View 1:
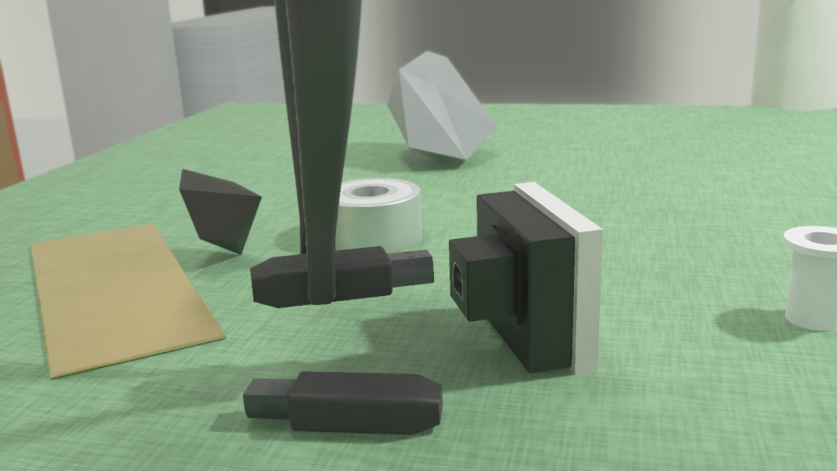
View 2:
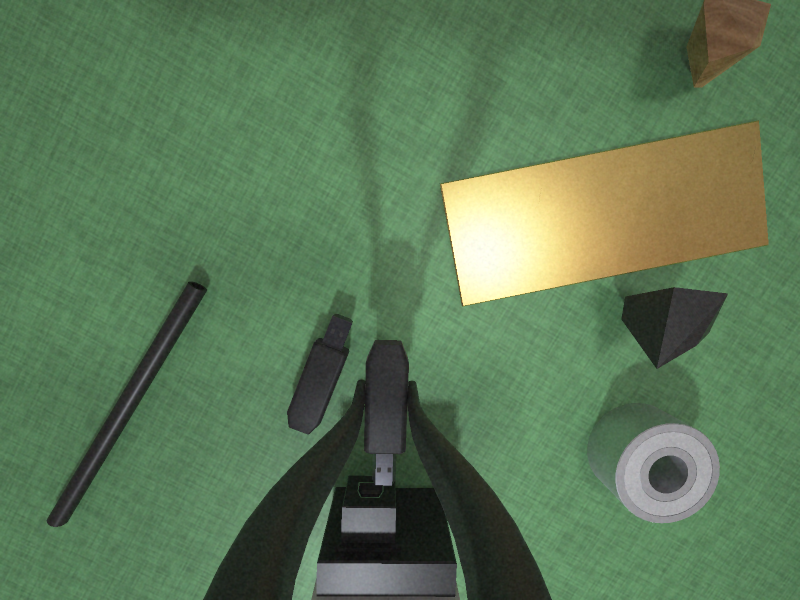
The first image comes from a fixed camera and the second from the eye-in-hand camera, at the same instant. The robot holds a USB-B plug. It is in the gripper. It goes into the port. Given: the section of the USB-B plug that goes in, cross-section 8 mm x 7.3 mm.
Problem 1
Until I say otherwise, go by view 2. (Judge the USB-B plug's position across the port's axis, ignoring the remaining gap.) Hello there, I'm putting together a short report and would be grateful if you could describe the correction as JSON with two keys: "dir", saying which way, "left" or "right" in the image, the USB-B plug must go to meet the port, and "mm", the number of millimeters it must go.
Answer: {"dir": "left", "mm": 4.5}
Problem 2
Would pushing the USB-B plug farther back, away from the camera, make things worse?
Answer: No
